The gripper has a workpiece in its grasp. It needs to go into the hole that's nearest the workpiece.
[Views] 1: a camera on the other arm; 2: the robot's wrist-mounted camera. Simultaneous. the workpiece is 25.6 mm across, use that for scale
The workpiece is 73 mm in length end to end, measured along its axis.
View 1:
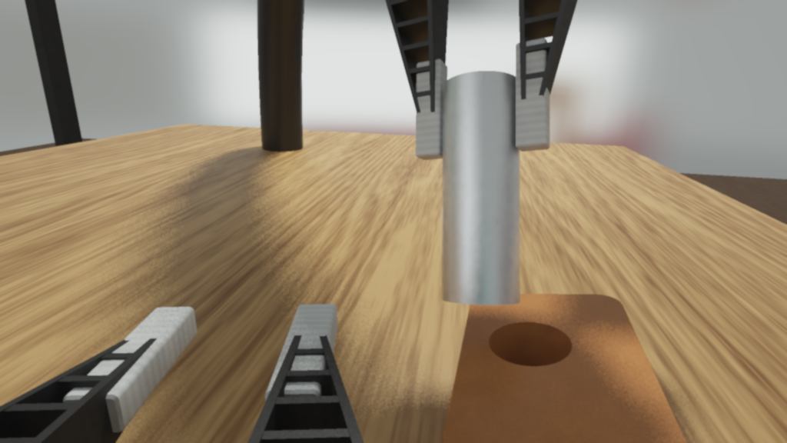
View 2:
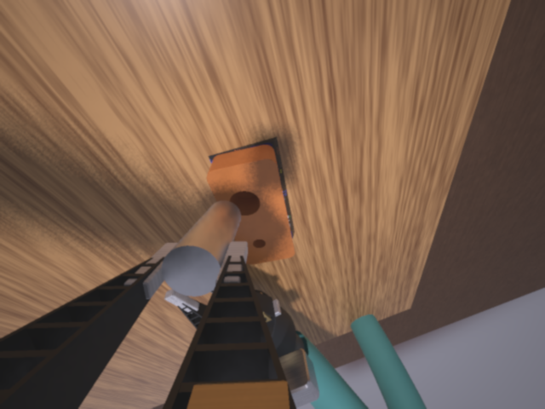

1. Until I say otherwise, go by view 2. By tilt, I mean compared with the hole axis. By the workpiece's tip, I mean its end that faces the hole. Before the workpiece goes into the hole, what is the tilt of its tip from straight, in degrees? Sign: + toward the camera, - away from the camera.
-20°
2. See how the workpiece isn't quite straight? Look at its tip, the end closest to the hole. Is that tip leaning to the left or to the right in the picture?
Right
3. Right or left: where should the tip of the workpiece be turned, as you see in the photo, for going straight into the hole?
left
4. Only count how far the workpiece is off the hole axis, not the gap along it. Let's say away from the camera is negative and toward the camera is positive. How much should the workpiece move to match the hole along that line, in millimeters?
+3.9 mm
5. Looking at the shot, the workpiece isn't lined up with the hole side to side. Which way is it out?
Left
